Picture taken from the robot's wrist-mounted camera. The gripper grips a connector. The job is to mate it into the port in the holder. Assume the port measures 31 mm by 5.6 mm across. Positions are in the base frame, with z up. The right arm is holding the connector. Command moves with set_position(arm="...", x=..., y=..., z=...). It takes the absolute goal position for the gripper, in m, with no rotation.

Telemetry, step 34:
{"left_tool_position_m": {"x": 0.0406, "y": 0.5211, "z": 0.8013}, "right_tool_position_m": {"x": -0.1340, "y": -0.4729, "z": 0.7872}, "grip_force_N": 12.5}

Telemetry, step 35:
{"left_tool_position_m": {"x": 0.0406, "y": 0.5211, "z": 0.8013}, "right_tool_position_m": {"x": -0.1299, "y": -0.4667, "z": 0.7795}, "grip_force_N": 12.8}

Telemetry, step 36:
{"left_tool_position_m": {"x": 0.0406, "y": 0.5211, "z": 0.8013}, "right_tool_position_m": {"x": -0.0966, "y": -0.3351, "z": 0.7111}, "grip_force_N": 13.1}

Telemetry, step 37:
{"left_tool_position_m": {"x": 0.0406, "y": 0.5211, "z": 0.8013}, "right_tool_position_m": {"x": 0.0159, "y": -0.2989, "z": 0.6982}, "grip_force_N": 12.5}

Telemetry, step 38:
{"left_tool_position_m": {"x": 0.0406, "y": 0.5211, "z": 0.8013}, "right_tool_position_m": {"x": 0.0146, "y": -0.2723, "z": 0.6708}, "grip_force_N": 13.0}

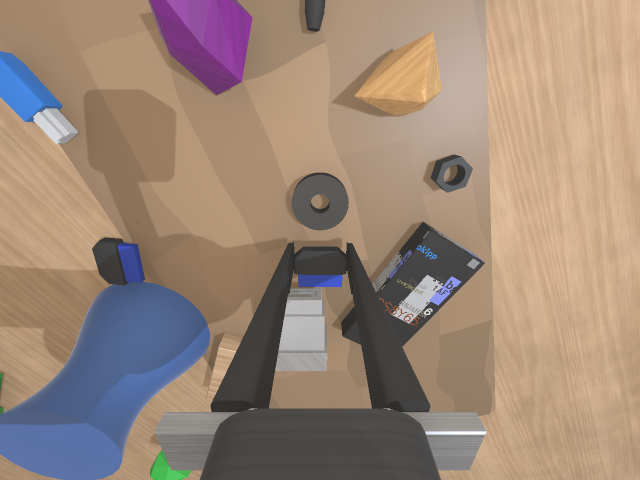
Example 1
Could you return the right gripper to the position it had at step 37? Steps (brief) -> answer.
Now at {"x": 0.0146, "y": -0.2723, "z": 0.6708}
Move by {"x": 0.0013, "y": -0.0266, "z": 0.0274}
x: 0.0146 + 0.0013 = 0.0159
y: -0.2723 - 0.0266 = -0.2989
z: 0.6708 + 0.0274 = 0.6982
Answer: set_position(arm="right", x=0.0159, y=-0.2989, z=0.6982)
